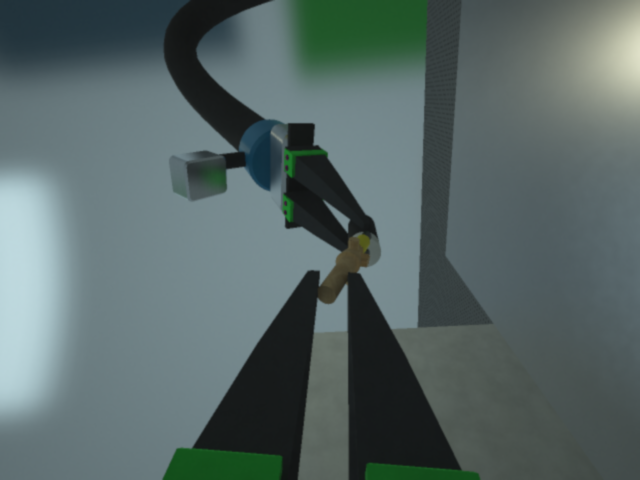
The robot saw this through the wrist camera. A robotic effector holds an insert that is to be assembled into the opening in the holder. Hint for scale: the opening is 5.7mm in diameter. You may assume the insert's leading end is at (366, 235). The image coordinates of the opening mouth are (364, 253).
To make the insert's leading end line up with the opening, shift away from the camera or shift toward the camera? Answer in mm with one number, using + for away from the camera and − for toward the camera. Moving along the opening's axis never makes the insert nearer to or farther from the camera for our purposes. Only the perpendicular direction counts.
11.1
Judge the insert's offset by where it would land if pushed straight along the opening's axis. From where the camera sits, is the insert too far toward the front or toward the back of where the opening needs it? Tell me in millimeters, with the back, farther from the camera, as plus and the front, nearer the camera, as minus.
-11.1 mm
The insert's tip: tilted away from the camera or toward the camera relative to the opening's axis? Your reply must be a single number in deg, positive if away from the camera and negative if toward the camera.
4
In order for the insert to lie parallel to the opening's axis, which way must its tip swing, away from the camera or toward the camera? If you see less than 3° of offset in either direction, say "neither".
Toward
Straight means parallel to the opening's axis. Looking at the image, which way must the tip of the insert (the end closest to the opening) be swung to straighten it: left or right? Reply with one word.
left
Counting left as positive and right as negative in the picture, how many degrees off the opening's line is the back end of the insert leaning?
18°
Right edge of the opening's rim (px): (370, 252)
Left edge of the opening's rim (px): (359, 253)
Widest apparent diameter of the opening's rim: 11 px
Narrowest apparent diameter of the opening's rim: 9 px
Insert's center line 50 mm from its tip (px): (334, 282)
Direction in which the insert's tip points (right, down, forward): [0.37, -0.38, 0.85]
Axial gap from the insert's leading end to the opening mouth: 2.7 mm
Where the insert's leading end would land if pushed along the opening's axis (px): (366, 233)
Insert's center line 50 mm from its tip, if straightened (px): (375, 287)
